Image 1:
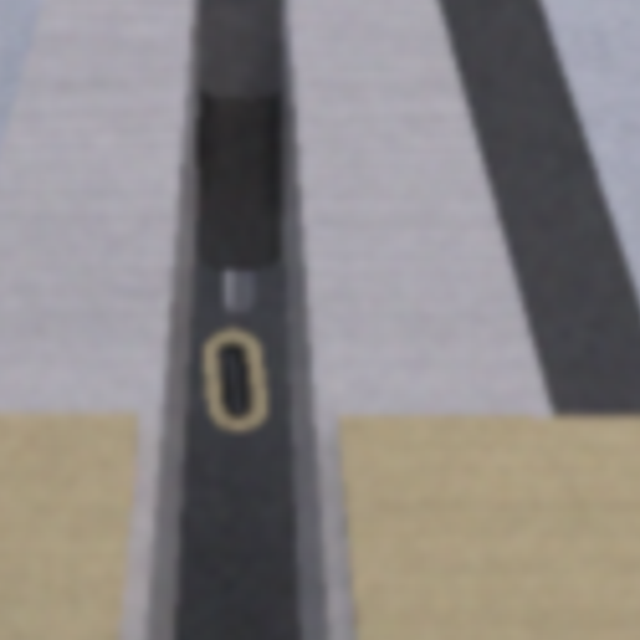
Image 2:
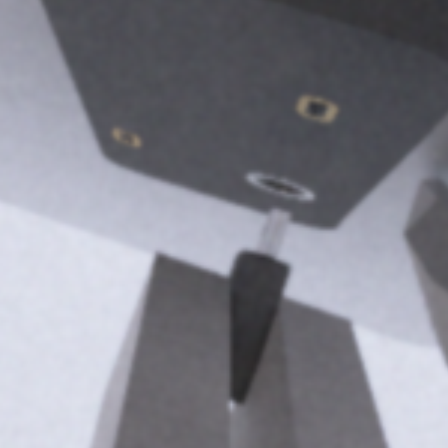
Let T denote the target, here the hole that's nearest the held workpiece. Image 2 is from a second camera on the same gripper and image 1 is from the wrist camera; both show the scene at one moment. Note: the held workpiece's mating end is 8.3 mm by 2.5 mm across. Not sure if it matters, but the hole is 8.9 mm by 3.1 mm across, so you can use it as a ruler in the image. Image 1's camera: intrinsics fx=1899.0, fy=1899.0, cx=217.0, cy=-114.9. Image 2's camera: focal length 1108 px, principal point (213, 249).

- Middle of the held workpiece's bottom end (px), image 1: (239, 277)
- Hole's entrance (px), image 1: (235, 379)
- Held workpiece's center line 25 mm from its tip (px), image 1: (240, 73)
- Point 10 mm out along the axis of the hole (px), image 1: (233, 314)
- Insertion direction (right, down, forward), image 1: [0.02, 0.77, 0.64]
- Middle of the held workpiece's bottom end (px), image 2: (280, 211)
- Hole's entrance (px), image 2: (316, 109)
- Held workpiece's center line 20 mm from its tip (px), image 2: (234, 344)
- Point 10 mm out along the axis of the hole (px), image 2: (296, 173)
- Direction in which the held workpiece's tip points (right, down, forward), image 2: [0.33, -0.94, 0.07]
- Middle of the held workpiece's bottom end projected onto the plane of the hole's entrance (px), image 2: (313, 106)
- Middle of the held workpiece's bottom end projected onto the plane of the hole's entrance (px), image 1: (242, 384)
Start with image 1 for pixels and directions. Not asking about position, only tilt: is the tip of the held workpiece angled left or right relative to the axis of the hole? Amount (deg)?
Left, 1°
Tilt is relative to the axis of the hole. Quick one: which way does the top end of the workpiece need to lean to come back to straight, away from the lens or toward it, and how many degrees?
Toward the lens, 3°
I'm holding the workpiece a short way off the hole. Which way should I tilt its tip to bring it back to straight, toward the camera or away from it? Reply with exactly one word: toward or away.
away
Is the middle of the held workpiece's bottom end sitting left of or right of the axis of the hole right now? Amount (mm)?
Right, 0.7 mm
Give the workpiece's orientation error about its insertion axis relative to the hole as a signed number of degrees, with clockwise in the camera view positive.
6°
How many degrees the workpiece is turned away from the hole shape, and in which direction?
6° clockwise
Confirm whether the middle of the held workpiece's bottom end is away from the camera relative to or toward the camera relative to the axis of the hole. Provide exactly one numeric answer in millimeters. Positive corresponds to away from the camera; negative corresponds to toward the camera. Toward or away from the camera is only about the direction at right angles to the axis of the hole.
-0.6
